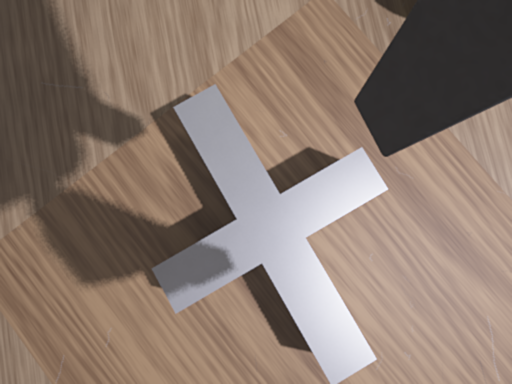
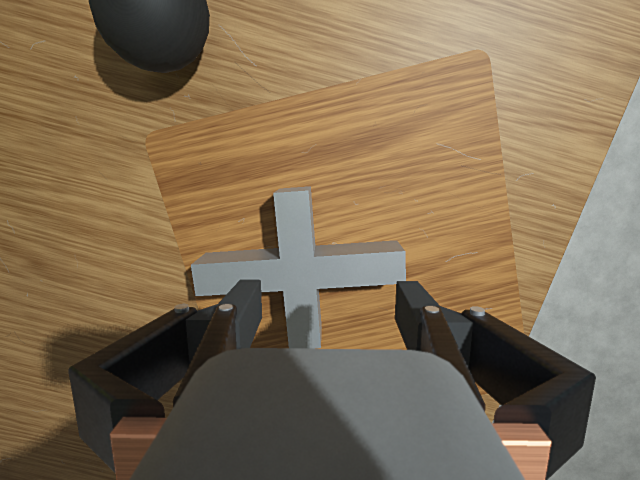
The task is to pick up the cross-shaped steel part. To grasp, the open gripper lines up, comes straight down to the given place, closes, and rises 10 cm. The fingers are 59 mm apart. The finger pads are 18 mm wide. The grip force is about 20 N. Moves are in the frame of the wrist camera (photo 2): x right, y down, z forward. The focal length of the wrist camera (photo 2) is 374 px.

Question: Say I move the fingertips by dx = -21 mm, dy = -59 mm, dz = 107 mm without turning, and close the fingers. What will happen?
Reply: It swings in the fingers, since they grip too far from its center of mass.

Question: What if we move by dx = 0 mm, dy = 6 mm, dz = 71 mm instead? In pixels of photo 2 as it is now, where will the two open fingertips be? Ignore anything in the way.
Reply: [279, 291] and [372, 292]
